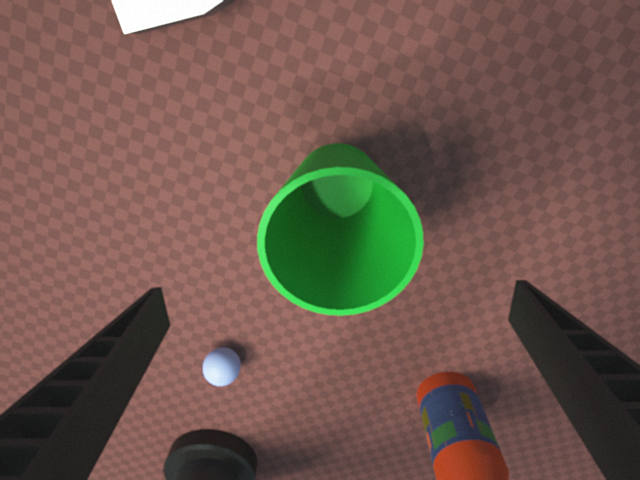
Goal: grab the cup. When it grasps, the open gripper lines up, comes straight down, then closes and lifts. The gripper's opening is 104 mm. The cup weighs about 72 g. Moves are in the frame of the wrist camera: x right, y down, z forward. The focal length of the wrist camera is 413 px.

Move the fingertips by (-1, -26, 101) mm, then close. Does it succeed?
Yes

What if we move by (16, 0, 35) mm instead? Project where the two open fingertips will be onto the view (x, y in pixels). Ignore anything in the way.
(240, 292) and (511, 287)

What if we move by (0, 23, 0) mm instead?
(166, 383) and (511, 379)

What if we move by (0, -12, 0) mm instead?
(166, 269) and (511, 261)

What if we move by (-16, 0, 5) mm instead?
(119, 304) and (451, 298)

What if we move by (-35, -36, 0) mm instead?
(52, 188) and (394, 179)

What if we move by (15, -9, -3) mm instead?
(211, 278) and (567, 270)

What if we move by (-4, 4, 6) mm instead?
(161, 317) and (491, 311)

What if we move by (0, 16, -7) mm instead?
(157, 366) and (523, 361)
